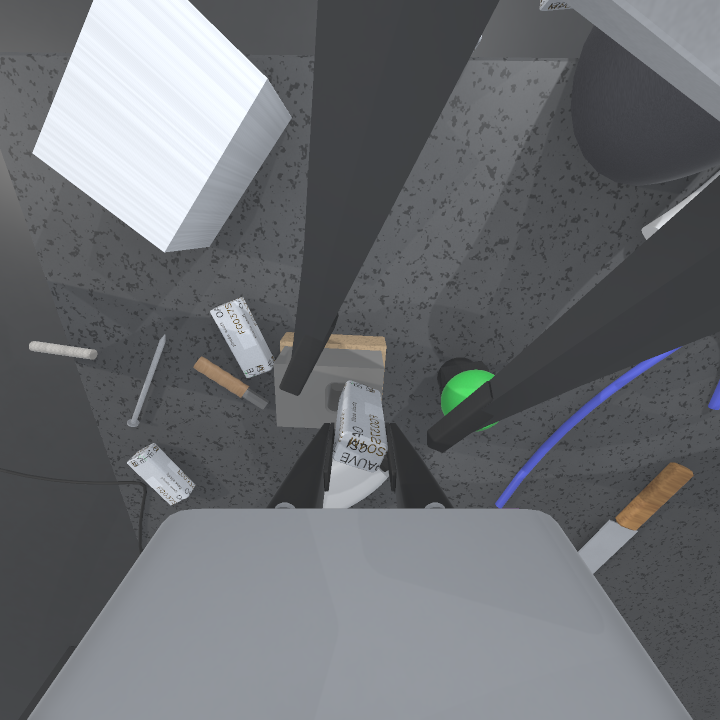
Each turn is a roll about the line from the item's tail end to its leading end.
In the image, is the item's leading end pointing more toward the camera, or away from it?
Away
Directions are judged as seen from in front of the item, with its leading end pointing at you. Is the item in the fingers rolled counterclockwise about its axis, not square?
Yes
